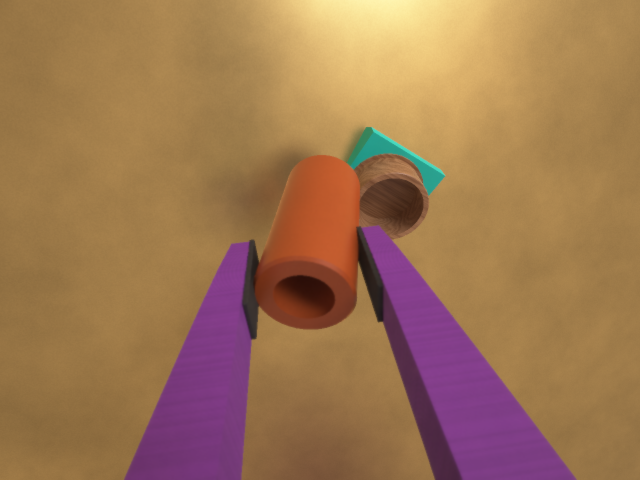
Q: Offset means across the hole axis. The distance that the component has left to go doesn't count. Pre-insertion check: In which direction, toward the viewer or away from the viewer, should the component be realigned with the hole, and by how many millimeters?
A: Away from the viewer, 27.0 mm

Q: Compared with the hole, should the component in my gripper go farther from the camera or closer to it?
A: It should go farther from the camera.

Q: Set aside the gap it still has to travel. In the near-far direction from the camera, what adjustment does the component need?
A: Move it farther from the camera.

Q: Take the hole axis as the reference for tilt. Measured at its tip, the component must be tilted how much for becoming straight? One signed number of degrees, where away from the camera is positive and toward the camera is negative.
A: +2°

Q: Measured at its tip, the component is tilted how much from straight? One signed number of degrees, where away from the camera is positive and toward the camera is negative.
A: -2°

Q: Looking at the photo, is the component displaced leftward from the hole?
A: Yes

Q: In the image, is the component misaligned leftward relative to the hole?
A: Yes

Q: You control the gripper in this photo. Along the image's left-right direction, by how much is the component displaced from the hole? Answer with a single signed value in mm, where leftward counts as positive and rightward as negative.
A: +30.6 mm

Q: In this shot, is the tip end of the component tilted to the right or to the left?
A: It's tilted to the right.

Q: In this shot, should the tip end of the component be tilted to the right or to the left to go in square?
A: It should be tilted to the left.
